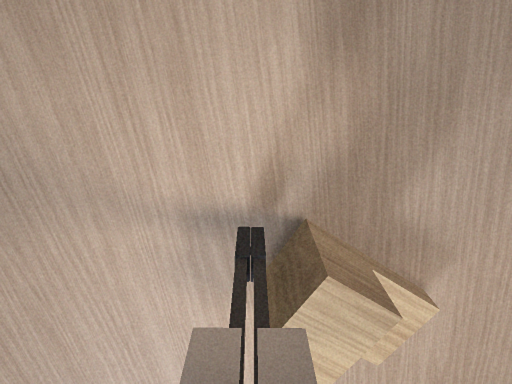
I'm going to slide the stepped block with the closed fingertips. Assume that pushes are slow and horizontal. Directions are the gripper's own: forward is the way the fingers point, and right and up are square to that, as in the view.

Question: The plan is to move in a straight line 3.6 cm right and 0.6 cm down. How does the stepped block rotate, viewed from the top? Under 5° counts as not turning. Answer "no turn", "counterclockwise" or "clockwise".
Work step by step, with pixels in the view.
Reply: The push goes from (250, 238) to (316, 248).
In the view, it goes mostly right.
The center of mass is at (333, 302). Projected to the push's height, it's at (328, 290).
The push's line passes above the center of mass.
Pushing right, above the center of mass, turns it clockwise.
Answer: clockwise

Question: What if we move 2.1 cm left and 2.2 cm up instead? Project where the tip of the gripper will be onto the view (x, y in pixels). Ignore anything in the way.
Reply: (210, 200)

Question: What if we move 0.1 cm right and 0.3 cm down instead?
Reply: (253, 242)

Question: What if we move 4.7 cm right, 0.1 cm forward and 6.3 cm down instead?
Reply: (325, 326)
